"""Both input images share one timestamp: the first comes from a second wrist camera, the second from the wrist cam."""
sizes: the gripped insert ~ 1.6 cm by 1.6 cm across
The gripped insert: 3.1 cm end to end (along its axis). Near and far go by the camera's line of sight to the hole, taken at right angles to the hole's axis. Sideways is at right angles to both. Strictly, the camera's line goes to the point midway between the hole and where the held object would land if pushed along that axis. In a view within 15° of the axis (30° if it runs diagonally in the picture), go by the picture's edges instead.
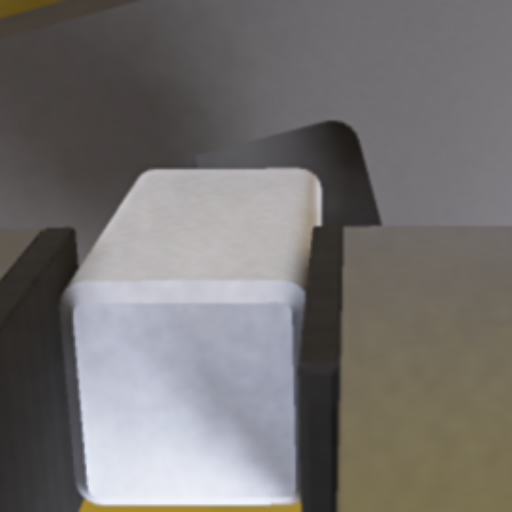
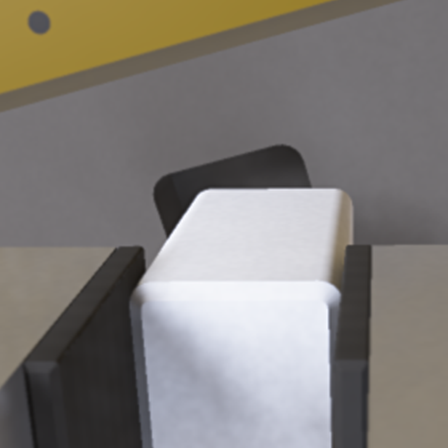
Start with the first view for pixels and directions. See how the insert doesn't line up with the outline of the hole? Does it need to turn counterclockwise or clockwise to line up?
counterclockwise

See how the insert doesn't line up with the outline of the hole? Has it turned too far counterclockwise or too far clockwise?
clockwise

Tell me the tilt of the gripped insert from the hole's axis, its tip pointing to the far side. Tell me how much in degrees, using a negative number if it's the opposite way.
0.0

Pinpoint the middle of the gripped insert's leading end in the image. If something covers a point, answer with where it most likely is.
(231, 254)

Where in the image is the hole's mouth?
(287, 224)

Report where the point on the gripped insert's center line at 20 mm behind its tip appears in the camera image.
(206, 337)

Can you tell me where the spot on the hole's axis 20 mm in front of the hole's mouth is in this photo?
(275, 294)

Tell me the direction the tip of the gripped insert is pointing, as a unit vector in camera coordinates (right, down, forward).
[0.01, -0.34, 0.94]

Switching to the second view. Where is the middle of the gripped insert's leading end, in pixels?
(276, 261)

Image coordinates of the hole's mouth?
(245, 233)

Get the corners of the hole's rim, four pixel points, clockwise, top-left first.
(146, 179), (297, 139), (340, 285), (196, 322)

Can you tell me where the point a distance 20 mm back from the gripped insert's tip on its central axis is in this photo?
(255, 331)

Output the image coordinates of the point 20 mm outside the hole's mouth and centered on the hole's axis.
(220, 291)

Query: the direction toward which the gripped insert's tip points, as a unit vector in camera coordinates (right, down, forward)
[0.01, -0.34, 0.94]

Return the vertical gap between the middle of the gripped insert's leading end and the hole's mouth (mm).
10

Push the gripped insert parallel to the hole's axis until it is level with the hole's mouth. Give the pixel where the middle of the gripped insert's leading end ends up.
(285, 235)

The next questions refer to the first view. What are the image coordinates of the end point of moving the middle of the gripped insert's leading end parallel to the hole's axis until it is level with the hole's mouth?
(241, 222)
